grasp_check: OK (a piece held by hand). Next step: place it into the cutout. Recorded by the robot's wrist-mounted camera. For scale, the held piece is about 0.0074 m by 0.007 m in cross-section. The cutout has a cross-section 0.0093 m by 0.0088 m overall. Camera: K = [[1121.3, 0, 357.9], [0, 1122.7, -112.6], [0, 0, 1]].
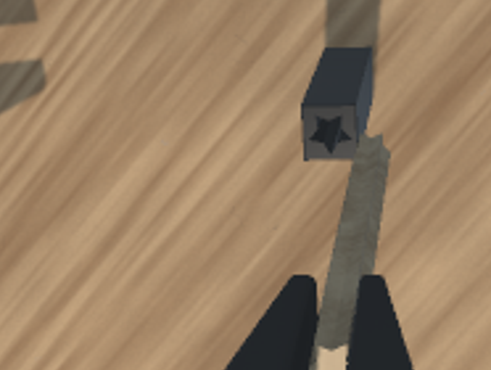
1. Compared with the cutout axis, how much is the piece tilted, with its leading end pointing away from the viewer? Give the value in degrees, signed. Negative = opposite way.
-2
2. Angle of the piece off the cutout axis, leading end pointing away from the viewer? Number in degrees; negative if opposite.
-2
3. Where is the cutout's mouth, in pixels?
(329, 132)
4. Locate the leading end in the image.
(372, 147)
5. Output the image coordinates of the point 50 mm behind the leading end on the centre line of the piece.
(348, 272)
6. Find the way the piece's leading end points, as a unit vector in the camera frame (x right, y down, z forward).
[0.09, -0.17, 0.98]
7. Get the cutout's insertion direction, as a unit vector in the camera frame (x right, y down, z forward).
[0.09, -0.14, 0.99]
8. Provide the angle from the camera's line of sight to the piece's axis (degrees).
23°
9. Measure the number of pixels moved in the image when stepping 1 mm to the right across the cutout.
4.8
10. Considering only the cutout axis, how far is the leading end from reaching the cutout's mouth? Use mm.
7.3 mm
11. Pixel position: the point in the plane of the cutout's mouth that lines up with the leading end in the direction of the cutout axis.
(374, 134)
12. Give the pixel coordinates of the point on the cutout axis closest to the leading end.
(325, 145)
